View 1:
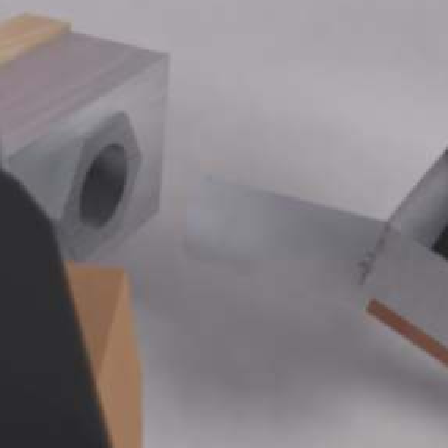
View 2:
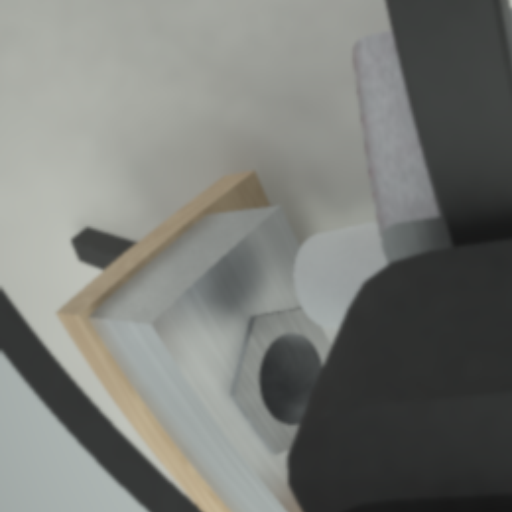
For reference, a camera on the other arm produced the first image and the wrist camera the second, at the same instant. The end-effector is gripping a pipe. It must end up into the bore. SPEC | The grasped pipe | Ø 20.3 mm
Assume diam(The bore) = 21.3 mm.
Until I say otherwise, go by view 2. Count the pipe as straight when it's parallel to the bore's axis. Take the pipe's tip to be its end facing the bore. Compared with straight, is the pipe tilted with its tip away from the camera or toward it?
It's tilted with its tip away from the camera.
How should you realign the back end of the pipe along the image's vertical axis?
Tilt it down
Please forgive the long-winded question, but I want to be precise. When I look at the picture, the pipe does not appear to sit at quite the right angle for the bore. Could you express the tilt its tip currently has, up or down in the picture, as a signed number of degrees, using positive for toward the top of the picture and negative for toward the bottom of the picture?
-5°
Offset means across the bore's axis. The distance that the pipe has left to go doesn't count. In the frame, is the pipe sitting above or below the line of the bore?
Above
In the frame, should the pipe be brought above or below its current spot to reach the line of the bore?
Below
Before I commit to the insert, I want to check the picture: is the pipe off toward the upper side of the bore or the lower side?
It's off toward the upper side in the picture.
